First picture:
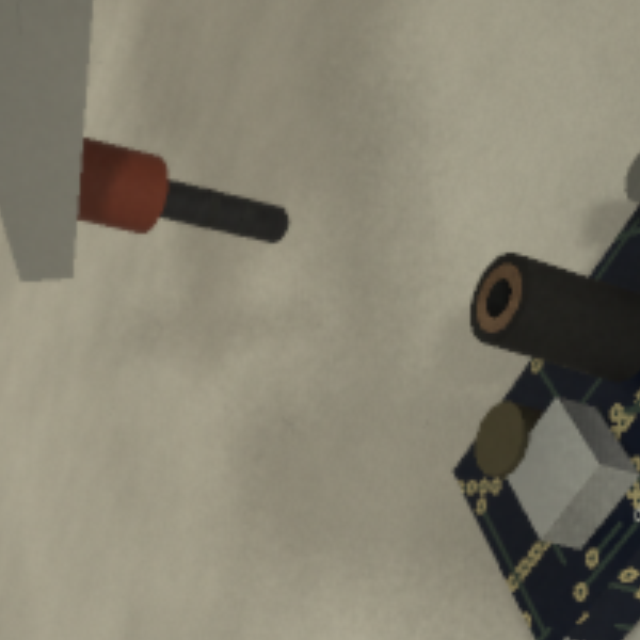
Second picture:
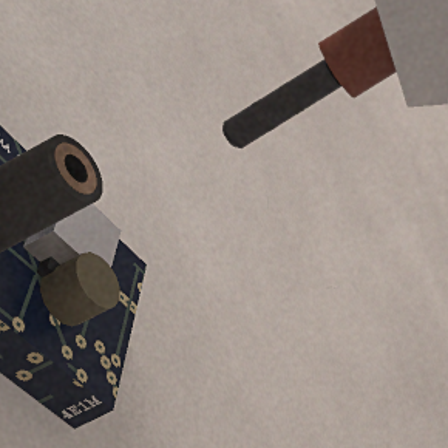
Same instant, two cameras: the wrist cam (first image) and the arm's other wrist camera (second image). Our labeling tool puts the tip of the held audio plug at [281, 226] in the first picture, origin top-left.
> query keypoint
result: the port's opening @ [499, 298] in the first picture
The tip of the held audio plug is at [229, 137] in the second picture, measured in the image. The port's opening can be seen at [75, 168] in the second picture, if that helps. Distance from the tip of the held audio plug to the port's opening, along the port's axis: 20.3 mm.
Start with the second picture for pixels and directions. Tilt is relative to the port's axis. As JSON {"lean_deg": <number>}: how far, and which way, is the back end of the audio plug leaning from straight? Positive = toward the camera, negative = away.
{"lean_deg": -8}

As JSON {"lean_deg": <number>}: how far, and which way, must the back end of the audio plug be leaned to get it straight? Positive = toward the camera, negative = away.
{"lean_deg": 8}

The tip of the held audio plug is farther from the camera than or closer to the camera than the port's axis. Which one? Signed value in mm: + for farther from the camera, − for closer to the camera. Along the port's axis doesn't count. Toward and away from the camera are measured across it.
-5
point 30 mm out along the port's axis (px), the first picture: [211, 209]
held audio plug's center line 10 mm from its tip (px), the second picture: [305, 89]
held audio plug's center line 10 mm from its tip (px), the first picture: [188, 204]
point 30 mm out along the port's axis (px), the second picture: [292, 50]
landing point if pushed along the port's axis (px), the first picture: [462, 282]

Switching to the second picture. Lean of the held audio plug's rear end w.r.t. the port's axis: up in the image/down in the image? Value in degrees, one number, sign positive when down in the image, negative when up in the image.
-4

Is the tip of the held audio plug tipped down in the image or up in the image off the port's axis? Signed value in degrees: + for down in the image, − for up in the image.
4

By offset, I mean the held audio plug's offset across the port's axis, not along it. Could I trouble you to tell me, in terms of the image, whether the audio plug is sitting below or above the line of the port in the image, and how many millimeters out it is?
Below, 5 mm
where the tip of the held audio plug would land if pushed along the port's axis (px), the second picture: [79, 217]

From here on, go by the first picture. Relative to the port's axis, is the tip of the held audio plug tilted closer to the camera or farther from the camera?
farther
